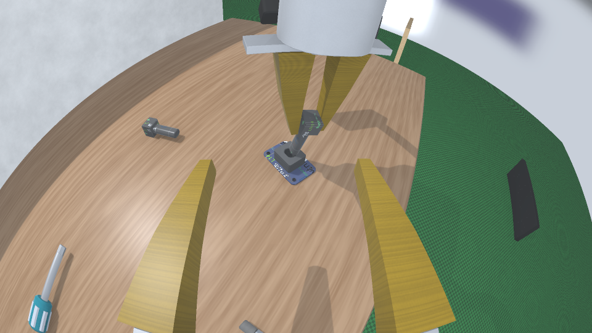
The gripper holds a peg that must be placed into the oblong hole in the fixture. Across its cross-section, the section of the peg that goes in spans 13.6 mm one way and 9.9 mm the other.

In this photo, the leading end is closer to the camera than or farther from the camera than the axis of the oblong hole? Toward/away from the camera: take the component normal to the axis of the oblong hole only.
farther

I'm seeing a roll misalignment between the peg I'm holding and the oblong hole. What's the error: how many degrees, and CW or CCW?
23.0° CW

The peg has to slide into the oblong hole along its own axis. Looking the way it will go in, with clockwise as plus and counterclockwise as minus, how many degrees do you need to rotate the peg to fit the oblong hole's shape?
-23.0°

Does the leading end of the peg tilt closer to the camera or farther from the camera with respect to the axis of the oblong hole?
farther

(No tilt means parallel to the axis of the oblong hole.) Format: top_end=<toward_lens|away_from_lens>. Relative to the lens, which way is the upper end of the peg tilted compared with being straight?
top_end=toward_lens
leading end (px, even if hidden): (293, 150)
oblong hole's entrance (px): (290, 152)
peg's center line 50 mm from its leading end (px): (309, 121)
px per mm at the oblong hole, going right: 0.9
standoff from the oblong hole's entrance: 1.4 mm
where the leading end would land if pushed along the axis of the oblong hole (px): (293, 151)
